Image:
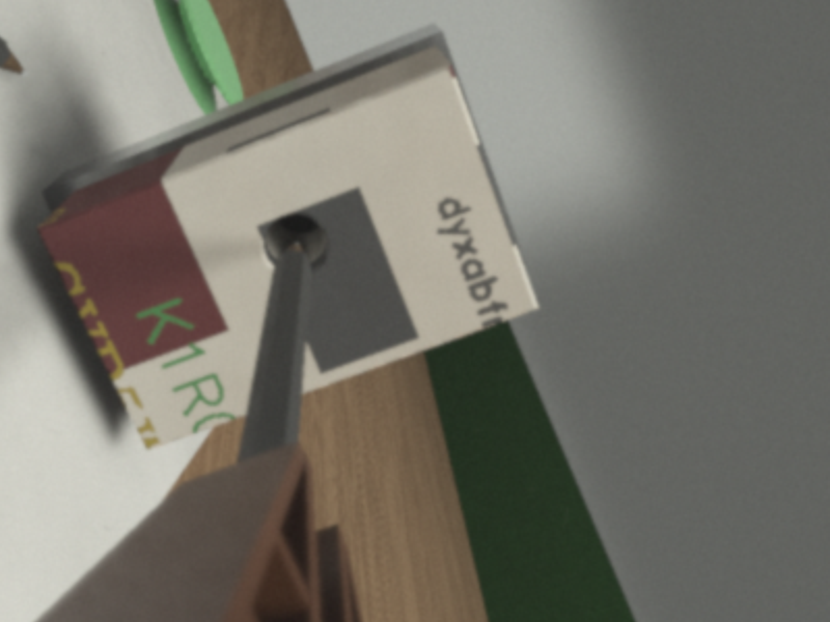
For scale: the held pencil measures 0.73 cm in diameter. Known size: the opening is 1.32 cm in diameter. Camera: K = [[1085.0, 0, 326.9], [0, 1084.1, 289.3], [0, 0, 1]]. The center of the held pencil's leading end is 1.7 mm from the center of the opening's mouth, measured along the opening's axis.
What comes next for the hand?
It's lined up and straight, so slide it straight in.
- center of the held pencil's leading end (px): (295, 244)
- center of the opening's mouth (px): (294, 245)
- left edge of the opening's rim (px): (263, 240)
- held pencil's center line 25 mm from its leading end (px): (291, 281)
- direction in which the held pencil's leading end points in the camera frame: [0.01, -0.31, 0.95]
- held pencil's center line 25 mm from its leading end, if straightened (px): (290, 281)
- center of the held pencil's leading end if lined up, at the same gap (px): (294, 247)
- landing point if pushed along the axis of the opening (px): (296, 241)
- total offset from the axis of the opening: 0.8 mm
